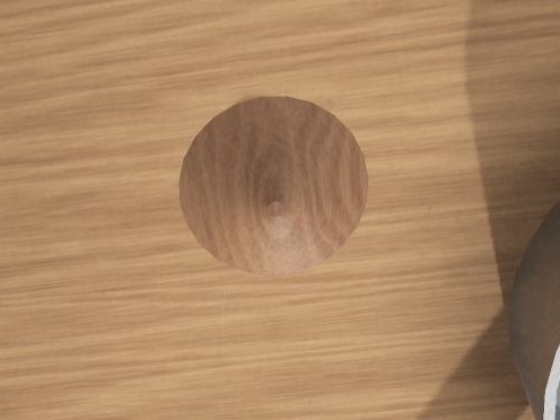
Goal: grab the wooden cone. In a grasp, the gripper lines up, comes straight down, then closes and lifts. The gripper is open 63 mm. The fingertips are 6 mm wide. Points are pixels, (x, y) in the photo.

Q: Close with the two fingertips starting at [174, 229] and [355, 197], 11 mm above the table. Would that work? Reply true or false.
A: false
